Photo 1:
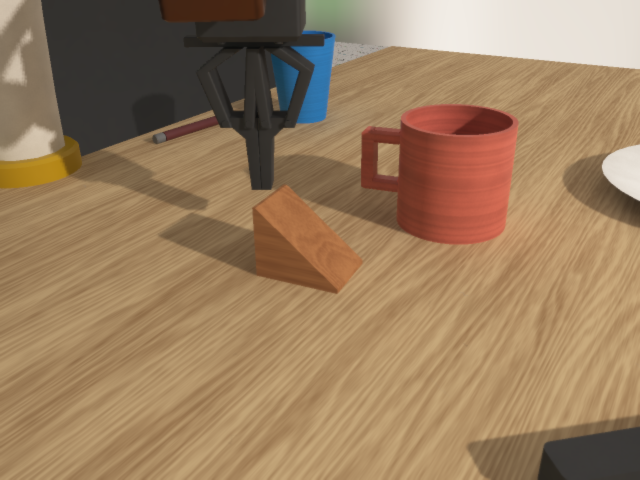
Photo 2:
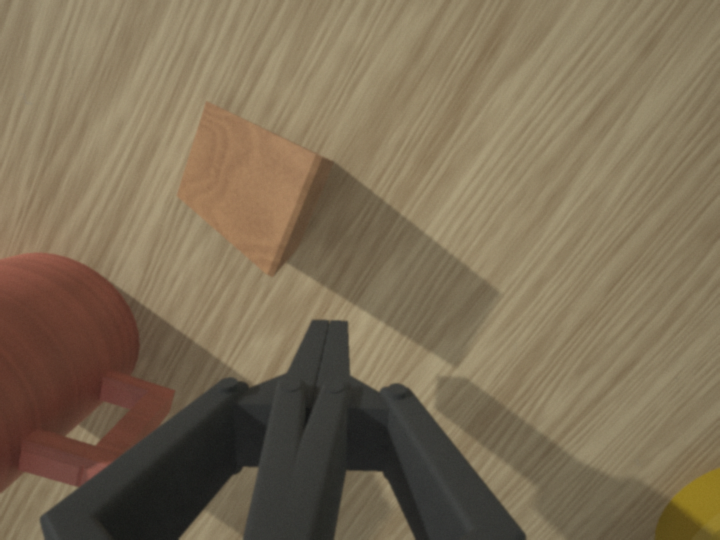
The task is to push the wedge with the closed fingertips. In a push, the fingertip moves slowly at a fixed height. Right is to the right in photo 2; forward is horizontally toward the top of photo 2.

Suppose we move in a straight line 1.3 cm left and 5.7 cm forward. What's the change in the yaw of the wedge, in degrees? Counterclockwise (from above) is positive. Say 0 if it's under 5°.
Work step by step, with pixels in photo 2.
The push goes from (329, 342) to (284, 185).
In photo 2, it goes mostly up.
The center of mass is at (263, 188). Projected to the push's height, it's at (248, 191).
The push's line passes right of the center of mass.
Pushing up, right of the center of mass, turns it counterclockwise.
Answer: 17

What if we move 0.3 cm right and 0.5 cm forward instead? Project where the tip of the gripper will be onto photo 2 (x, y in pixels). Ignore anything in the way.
(337, 329)

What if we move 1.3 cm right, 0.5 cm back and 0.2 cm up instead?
(365, 357)

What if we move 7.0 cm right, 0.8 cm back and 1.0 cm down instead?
(504, 348)

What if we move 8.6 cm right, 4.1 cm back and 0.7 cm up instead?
(555, 449)
